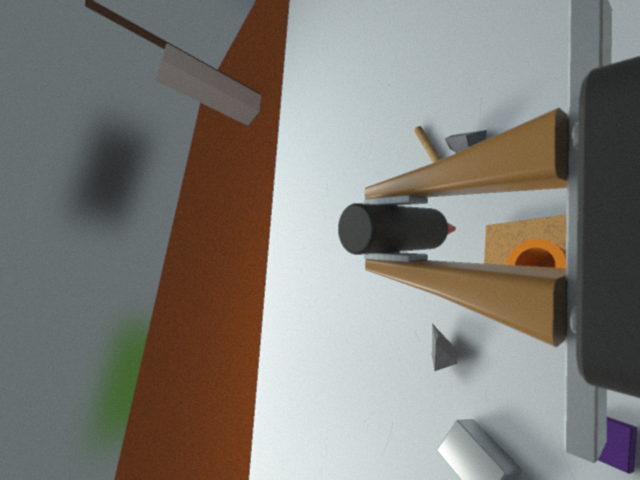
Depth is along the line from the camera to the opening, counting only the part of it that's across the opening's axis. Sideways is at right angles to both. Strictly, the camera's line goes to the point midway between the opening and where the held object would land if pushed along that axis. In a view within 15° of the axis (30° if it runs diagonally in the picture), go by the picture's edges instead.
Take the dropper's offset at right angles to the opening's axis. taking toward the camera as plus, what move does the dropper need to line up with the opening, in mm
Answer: +18.5 mm
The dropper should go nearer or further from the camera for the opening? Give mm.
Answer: Nearer, 18.5 mm.
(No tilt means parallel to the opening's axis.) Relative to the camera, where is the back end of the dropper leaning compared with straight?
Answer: Toward the camera
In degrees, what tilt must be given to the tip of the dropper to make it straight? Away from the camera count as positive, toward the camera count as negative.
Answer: -13.3°
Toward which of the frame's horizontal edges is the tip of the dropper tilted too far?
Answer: Toward the top edge
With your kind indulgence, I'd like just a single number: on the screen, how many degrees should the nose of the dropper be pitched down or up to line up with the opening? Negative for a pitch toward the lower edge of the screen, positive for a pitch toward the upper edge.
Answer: -12.3°
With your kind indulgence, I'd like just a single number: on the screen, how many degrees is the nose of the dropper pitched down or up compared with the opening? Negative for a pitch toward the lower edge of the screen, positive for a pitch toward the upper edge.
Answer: +12.3°
